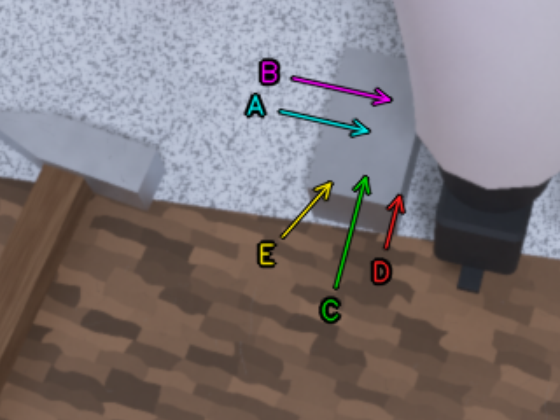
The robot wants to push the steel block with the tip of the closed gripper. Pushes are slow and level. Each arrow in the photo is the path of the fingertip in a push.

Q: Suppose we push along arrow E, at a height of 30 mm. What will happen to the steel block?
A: It slides along with almost no turn.
